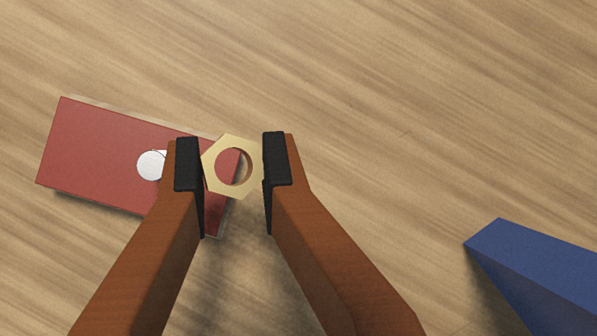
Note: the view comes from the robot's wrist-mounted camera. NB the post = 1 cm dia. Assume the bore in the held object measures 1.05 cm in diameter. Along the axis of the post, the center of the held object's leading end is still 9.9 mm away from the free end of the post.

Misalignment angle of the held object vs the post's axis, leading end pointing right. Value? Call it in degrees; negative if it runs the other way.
-7.4
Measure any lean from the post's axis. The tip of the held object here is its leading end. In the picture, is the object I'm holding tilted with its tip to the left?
Yes
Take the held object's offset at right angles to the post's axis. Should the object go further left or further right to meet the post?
left
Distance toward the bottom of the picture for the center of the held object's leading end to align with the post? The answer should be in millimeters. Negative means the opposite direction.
0.0
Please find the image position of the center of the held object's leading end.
(229, 166)
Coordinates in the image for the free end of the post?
(151, 165)
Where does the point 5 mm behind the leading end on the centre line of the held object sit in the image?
(231, 166)
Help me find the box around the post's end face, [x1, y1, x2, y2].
[136, 150, 167, 181]
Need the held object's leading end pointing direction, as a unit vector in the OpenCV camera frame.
[-0.12, 0.02, 0.99]
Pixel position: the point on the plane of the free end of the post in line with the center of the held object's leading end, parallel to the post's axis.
(229, 165)
